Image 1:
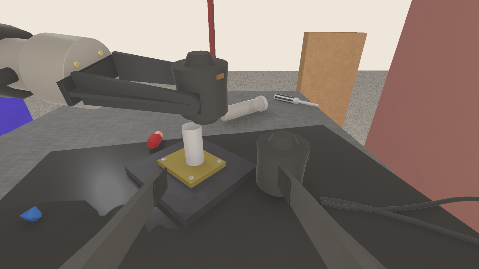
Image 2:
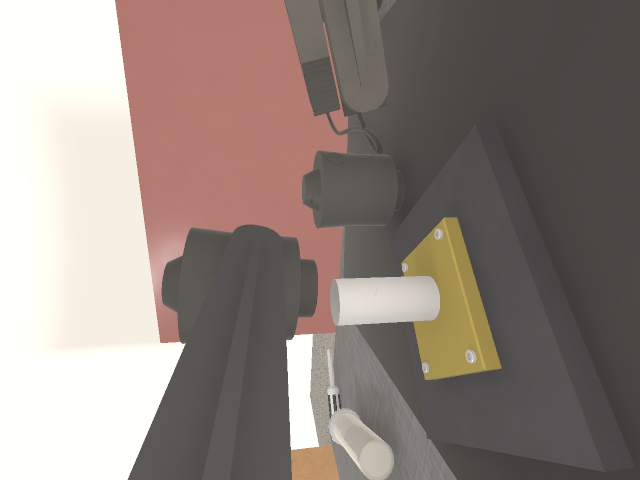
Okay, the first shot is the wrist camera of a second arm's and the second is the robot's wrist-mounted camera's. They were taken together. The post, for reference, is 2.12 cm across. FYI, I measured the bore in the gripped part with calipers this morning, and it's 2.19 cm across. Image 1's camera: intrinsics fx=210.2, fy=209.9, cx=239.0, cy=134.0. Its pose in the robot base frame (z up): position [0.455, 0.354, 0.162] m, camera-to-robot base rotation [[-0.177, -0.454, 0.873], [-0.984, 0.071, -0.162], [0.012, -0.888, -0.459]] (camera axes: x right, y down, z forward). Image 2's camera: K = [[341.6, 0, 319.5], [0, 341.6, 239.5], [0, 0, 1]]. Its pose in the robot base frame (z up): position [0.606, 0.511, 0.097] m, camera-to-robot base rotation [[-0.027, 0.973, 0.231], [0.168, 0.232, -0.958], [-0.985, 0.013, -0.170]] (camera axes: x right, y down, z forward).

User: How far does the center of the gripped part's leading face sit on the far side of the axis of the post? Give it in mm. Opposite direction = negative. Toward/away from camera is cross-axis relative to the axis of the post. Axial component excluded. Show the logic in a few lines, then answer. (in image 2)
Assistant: Image 2: leading end at [312, 288], post at [334, 302]
Image 1: leading end at [205, 118], post at [191, 125]
Let g be the gap along the axis, d the offset away from image 2's camera, and s the offset downward in image 2
s ≈ -7.1 mm
In image 2 it looks 11.0 mm out along the axis: 0.98 g + 0.21 d = 11.0
In image 1 it looks 15.5 mm across the axis (right is positive): 0.94 d - 0.33 s = 15.5
Solving: g = 8.2 mm, d = 14.0 mm
=> 14.0

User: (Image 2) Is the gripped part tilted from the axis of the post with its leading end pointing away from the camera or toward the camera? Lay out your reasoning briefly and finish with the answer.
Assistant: If it were straight, the gripped part would be seen about 82° from end-on
It's seen about 78° from end-on
Its tail end leans 82 - 78 = 4° toward the camera, so its leading end points away from the camera
=> Away
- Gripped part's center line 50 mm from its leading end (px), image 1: [200, 72]
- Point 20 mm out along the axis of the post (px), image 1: [189, 108]
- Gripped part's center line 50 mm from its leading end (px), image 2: [207, 284]
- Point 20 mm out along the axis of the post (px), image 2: [291, 304]
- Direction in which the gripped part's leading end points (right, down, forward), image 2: [0.97, 0.06, 0.22]
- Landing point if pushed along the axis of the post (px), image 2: [328, 287]
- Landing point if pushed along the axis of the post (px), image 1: [205, 125]
